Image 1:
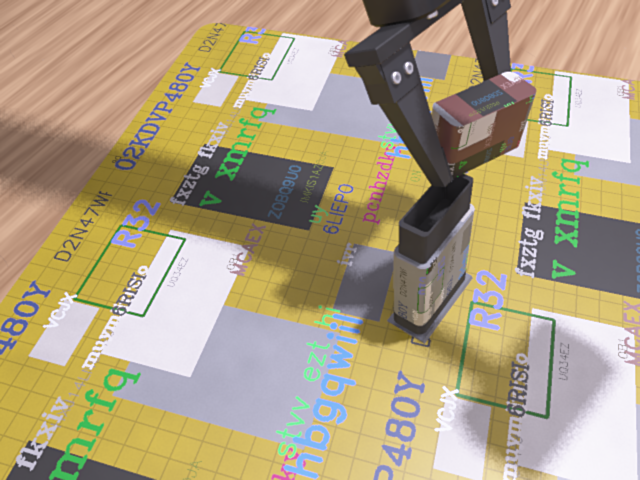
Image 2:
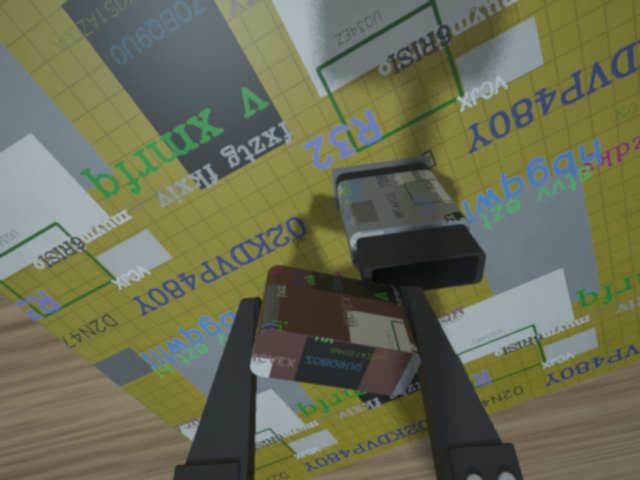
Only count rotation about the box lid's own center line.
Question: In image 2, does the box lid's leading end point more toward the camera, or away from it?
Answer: away

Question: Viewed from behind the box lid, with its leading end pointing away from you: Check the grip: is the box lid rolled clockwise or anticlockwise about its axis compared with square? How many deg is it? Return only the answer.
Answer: 18 degrees clockwise

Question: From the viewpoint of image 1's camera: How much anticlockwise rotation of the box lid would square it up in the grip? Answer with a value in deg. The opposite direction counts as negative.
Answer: 18

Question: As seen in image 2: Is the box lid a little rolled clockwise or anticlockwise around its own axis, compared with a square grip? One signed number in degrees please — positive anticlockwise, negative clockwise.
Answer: -18
